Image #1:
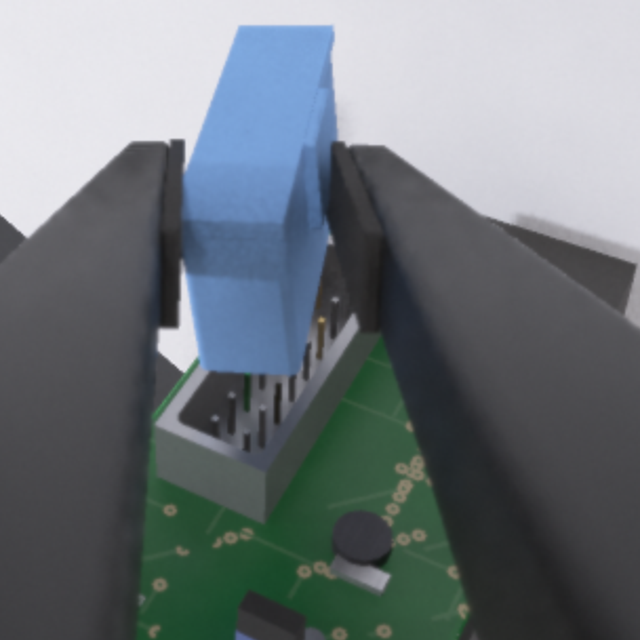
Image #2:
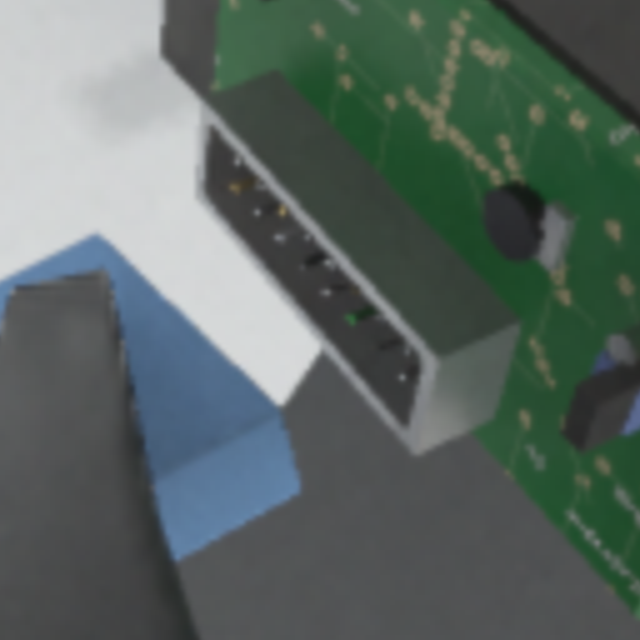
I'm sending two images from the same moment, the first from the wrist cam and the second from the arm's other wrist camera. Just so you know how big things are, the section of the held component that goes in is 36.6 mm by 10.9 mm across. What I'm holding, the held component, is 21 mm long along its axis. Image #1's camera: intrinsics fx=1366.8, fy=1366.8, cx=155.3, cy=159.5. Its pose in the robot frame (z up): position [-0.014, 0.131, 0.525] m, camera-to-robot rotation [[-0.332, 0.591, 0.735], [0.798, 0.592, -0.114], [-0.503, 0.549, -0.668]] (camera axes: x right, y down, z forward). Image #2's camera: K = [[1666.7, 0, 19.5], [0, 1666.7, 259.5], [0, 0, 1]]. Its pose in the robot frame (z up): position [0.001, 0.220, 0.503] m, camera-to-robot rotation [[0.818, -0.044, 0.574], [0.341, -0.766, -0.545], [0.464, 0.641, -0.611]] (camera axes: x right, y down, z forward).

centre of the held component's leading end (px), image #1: (276, 265)
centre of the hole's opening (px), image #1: (285, 337)
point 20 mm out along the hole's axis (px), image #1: (290, 216)
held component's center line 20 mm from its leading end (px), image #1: (259, 121)
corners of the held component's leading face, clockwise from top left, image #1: (257, 172), (342, 174), (299, 378), (198, 371)
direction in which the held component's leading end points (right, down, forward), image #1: [0.14, 0.82, 0.56]
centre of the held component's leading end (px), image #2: (192, 351)
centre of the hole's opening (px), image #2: (303, 269)
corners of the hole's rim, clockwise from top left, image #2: (207, 118), (424, 359), (407, 433), (202, 195)
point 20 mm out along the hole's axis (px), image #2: (130, 344)
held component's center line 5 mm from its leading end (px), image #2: (147, 374)
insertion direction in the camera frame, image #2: [0.89, -0.36, 0.29]
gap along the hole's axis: 1.5 cm
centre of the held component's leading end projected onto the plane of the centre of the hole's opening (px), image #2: (324, 292)
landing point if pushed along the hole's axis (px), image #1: (273, 356)
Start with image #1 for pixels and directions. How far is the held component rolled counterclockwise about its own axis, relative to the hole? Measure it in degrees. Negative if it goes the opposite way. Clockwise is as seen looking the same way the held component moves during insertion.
17
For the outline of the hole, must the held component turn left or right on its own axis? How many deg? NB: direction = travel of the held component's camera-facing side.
left, 17°
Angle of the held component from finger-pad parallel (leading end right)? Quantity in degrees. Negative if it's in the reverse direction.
8
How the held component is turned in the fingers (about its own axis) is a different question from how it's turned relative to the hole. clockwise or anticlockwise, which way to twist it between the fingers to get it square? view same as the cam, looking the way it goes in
anticlockwise
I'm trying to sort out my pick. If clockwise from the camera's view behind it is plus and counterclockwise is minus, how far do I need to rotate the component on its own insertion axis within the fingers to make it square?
-12°
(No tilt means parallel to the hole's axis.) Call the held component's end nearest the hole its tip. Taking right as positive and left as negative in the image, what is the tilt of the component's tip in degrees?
7°
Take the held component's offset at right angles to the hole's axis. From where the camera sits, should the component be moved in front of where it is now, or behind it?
behind
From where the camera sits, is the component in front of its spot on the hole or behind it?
in front
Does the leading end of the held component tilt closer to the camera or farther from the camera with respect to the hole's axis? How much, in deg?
closer, 3°
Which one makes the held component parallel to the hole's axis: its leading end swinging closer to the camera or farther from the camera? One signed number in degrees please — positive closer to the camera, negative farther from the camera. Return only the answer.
-3
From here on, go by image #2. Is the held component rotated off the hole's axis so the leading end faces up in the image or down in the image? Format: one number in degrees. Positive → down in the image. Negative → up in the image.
-4
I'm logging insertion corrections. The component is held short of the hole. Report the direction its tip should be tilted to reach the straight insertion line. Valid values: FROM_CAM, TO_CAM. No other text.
FROM_CAM
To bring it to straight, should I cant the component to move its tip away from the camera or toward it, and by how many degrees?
Tip away from the camera, 6°
